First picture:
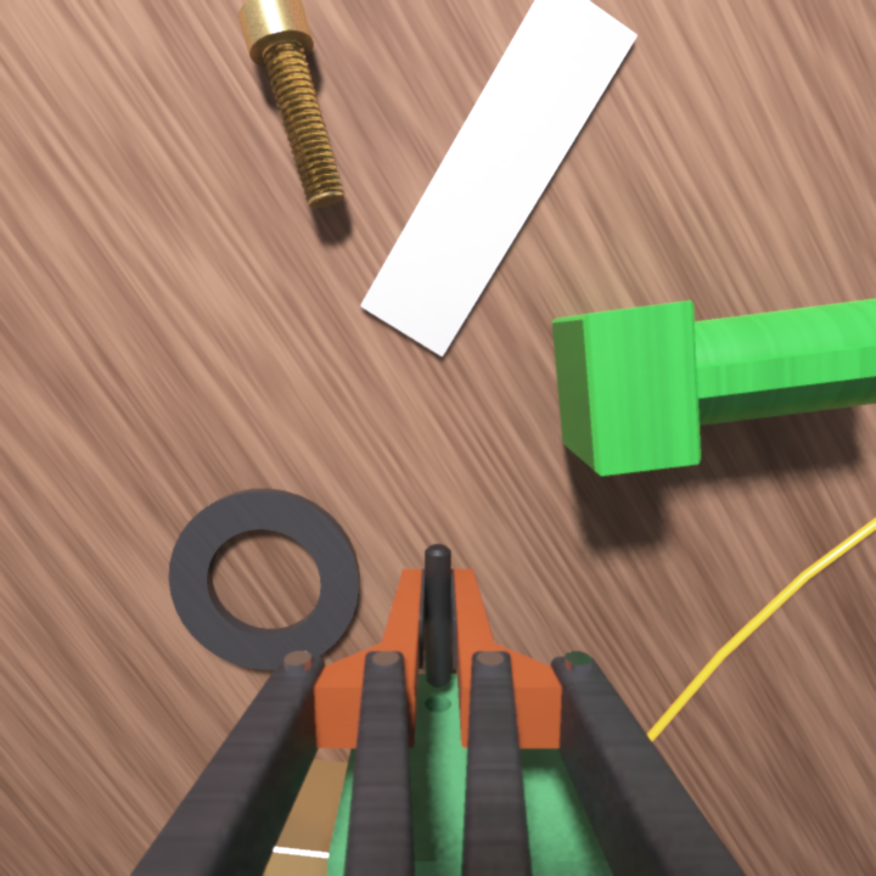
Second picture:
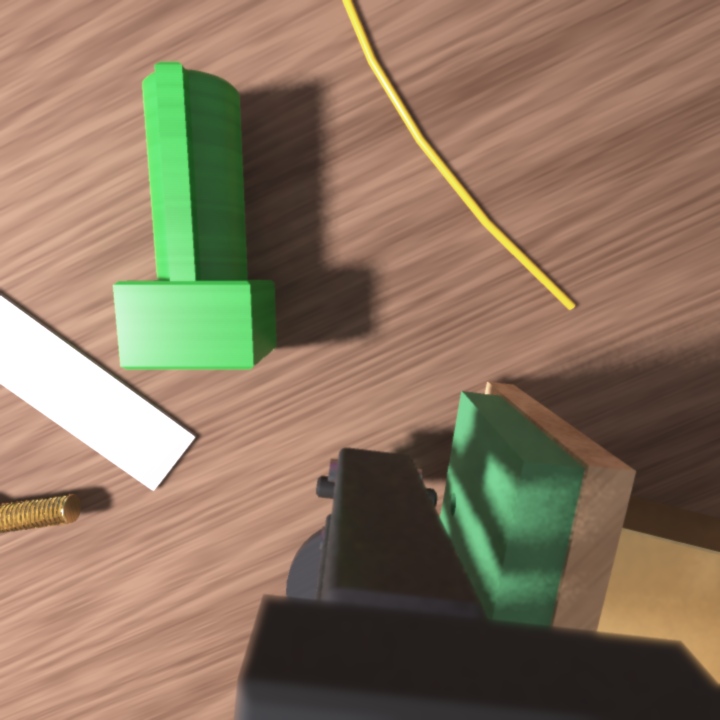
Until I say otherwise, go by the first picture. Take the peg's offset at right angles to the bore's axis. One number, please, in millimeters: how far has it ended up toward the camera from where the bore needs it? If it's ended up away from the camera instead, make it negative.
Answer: -2 mm

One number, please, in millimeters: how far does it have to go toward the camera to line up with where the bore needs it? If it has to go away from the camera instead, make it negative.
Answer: +2 mm

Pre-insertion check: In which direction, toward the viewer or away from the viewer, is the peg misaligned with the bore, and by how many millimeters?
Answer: Away from the viewer, 2 mm
